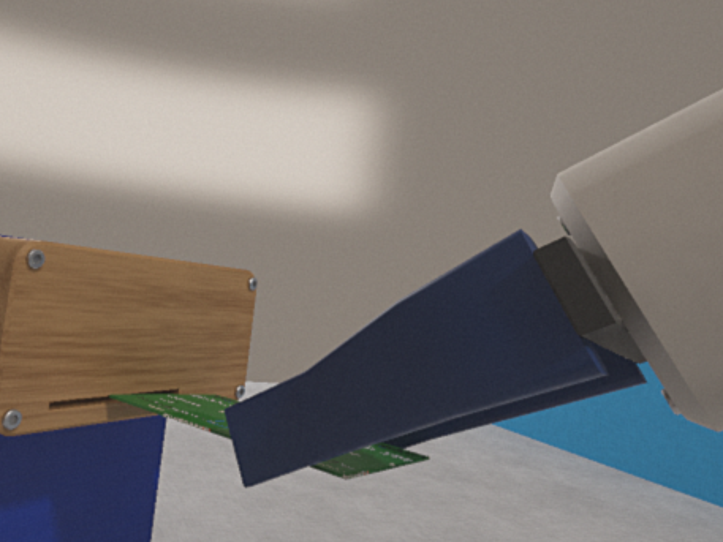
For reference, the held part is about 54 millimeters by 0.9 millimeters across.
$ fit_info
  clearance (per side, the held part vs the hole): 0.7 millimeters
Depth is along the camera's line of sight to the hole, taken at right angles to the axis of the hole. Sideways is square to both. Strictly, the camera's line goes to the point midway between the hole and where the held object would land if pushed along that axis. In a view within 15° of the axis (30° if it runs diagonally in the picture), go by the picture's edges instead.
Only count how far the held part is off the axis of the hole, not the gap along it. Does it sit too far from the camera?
Yes.
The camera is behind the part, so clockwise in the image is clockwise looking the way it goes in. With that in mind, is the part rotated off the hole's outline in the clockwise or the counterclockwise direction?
It's rotated off in the clockwise direction.
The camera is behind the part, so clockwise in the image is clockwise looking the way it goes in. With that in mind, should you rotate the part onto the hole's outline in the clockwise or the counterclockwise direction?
Rotate it in the counterclockwise direction.
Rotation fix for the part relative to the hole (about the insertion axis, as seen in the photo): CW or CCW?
CCW
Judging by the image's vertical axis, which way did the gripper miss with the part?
Up
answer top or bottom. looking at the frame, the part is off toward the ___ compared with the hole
top
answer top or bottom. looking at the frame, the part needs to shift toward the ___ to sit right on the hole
bottom
